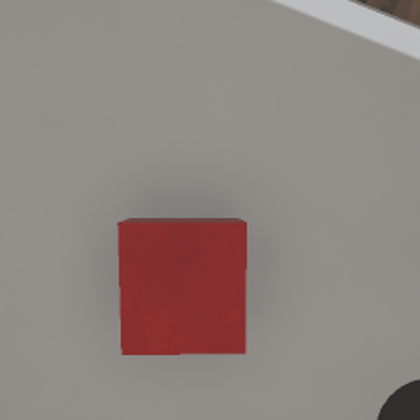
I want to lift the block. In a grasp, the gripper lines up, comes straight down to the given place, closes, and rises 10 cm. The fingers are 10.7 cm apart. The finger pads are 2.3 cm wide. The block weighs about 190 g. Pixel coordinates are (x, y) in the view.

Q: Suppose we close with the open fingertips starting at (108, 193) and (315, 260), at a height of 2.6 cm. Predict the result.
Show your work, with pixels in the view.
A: Way in: clear.
The fingers overlap it by 3.7 cm from their tips.
Width at the pads: 5.7 cm
Once gripped, the pads press on it about 5° from head-on.
Weight: about 190 g
Center of mass: (183, 281), 2.7 cm horizontally from the middle of where it's gripped
The pads can hold that.
Answer: It's held firmly, and lifts cleanly.
